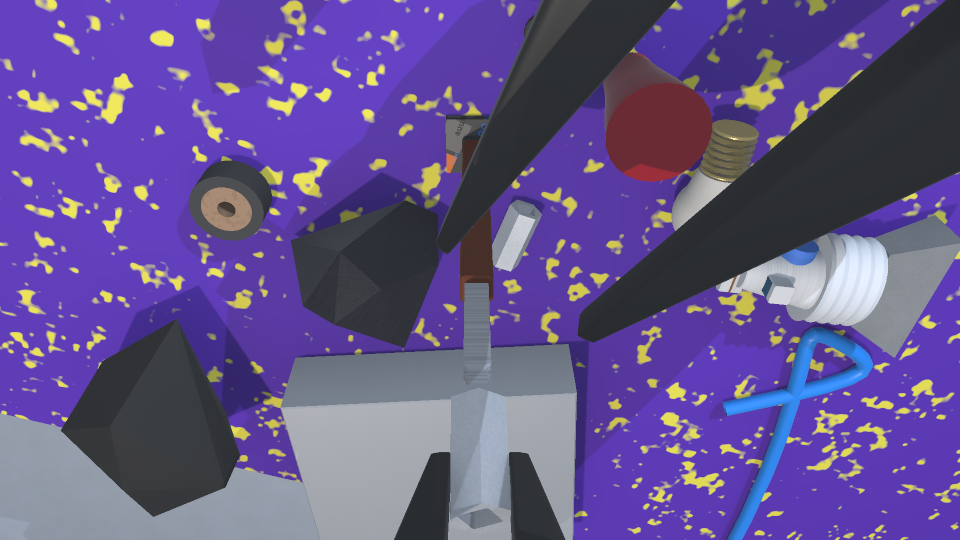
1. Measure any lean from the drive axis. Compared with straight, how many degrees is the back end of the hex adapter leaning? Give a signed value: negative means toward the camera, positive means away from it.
+11°
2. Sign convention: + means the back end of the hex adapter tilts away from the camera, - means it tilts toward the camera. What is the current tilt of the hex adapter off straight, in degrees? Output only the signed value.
+11
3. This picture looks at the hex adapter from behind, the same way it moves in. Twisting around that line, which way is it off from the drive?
Counterclockwise.
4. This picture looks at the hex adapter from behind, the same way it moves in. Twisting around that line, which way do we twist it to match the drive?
Clockwise.
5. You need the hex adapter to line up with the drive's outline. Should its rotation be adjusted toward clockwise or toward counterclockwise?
It should be adjusted toward clockwise.
